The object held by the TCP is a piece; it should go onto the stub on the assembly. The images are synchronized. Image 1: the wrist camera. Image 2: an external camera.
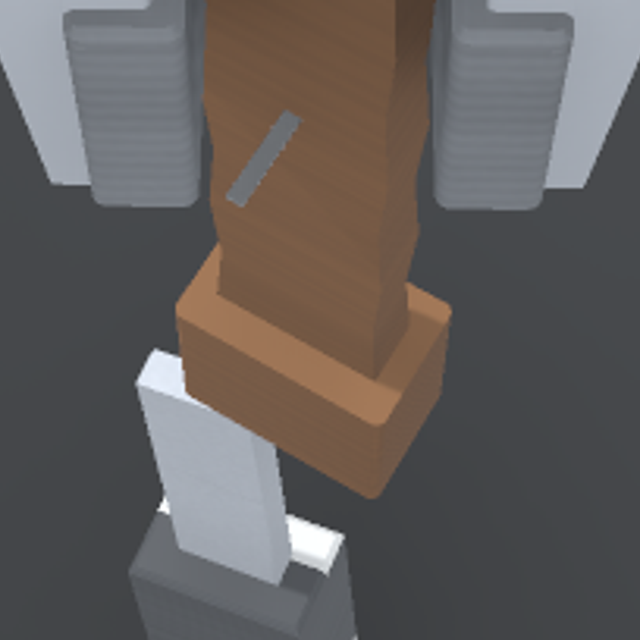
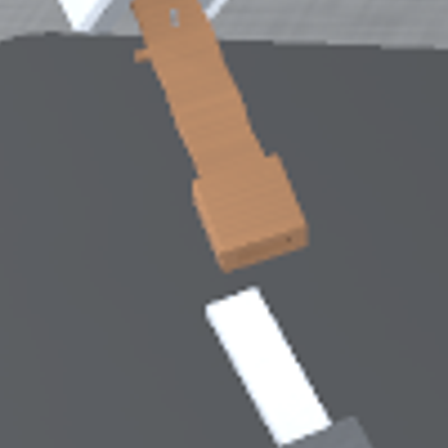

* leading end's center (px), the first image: [312, 391]
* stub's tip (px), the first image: [200, 385]
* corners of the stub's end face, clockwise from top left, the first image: [153, 348], [265, 387], [248, 423], [136, 383]
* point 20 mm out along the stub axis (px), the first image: [173, 256]
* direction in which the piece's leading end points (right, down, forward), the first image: [0.01, 0.51, 0.86]
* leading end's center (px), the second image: [264, 249]
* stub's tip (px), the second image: [230, 300]
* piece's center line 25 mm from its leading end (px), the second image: [217, 134]
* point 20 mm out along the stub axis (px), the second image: [183, 213]
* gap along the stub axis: 7.1 mm
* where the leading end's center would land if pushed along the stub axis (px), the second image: [281, 280]
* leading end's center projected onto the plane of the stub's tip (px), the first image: [318, 433]

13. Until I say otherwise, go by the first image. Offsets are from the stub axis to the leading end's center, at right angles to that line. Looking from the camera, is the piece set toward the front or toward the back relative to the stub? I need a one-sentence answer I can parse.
It is set toward the front.

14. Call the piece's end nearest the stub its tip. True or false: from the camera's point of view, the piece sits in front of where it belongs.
True

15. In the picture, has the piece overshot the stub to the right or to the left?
It has overshot to the right.

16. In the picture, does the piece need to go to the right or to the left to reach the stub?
It needs to go to the left.

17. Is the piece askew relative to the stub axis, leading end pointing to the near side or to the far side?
far side

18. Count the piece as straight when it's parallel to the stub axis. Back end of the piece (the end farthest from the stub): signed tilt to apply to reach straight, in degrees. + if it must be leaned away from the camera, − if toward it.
6°

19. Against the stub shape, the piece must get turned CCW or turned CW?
CCW

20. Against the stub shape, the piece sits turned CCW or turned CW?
CW

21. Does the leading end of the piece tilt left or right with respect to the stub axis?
left

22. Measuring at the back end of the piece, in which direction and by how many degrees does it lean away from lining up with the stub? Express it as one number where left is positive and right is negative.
-3°

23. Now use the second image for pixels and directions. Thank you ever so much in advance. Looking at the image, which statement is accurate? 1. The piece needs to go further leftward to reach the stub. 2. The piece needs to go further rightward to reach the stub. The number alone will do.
1
